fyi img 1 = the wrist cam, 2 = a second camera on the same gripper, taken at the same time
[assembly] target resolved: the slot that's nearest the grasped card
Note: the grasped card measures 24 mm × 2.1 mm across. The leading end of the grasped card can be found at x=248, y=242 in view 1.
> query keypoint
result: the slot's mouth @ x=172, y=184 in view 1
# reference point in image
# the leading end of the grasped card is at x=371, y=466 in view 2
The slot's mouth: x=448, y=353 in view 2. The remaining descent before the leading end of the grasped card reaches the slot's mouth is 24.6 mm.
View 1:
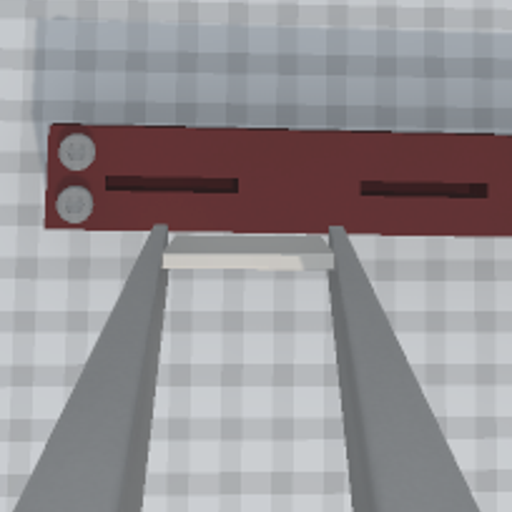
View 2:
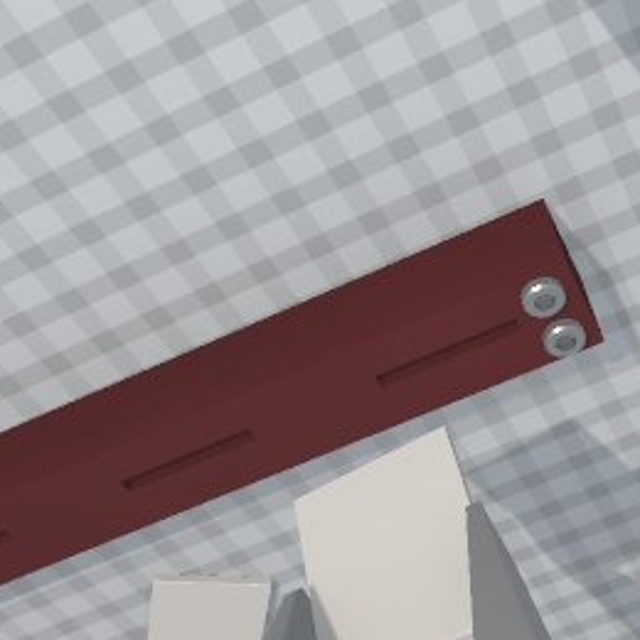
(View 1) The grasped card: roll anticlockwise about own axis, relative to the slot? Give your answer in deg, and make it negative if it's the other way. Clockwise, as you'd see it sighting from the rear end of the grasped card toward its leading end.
1

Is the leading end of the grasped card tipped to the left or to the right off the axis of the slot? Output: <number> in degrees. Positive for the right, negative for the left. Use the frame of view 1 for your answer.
5

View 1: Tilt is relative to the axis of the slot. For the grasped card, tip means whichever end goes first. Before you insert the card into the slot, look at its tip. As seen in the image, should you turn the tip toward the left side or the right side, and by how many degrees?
The left side, 5 degrees

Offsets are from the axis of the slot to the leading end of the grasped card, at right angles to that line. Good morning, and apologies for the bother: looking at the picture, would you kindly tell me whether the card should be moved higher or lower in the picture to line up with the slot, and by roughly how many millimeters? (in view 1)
Higher, by 7.6 mm

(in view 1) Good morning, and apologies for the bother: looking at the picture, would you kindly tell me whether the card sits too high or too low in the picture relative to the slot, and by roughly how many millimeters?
Too low, by 7.6 mm

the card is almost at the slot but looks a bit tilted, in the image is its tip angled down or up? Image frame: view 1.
its tip is angled down.

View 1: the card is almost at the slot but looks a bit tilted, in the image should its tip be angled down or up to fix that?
its tip should be angled up.
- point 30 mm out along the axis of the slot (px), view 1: x=177, y=198
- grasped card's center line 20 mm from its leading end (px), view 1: x=248, y=253
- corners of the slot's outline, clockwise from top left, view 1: x=105, y=175, x=238, y=178, x=237, y=193, x=105, y=190
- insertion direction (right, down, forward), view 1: [-0.08, 0.11, 0.99]
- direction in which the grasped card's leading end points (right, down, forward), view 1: [0.01, 0.16, 0.99]
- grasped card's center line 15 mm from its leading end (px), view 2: x=391, y=549
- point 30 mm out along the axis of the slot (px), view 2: x=476, y=495
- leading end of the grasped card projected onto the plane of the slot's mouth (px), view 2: x=359, y=352
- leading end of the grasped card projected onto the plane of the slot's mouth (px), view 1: x=236, y=225

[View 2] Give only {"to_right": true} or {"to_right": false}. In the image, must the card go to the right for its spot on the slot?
{"to_right": true}

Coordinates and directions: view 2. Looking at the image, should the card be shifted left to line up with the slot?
No

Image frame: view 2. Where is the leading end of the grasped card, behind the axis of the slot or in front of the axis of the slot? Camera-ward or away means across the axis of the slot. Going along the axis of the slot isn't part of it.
in front

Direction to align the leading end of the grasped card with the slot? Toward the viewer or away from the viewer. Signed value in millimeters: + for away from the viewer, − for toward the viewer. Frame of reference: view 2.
3.1
